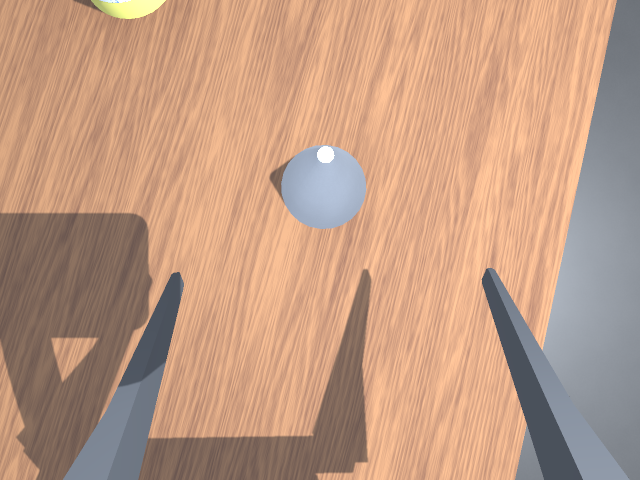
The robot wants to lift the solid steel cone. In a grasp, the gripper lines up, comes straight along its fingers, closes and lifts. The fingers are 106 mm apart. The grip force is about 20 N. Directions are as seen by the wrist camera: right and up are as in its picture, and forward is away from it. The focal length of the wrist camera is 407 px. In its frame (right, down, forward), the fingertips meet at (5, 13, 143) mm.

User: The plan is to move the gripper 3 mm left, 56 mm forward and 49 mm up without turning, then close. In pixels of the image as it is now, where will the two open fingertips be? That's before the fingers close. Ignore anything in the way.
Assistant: (215, 166) and (432, 164)

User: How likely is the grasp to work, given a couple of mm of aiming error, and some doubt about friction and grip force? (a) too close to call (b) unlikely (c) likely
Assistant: c
